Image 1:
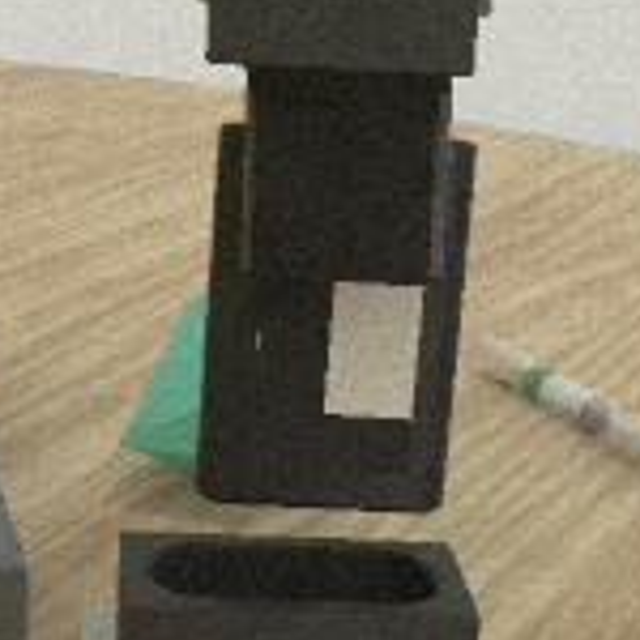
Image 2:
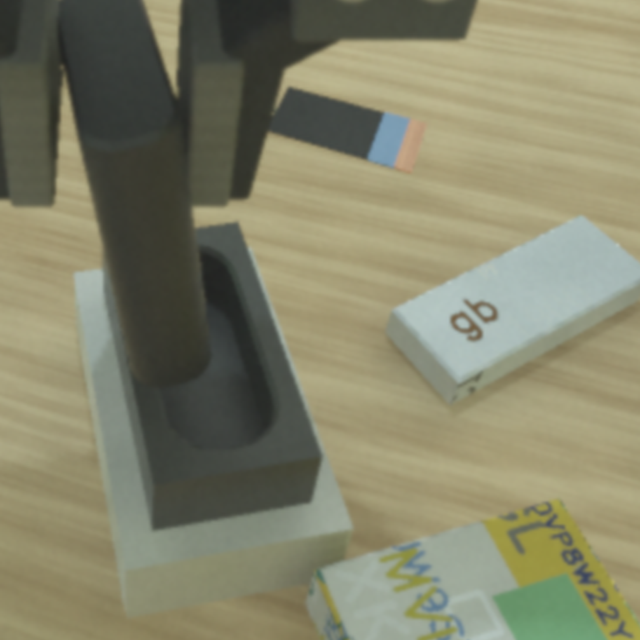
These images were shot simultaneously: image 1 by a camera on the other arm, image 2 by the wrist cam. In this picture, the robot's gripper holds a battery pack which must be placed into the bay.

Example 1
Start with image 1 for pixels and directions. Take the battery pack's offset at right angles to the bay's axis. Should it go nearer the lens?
Yes
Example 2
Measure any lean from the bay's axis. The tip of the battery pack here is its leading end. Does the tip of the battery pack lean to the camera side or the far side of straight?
It leans to the camera side, by 7°.
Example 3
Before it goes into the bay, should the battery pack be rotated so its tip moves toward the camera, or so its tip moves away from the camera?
It should be rotated so its tip moves away from the camera.
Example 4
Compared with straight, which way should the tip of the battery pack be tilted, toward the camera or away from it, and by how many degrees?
Away from the camera, 7°
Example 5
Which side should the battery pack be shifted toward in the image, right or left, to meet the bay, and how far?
Left, 2.2 mm
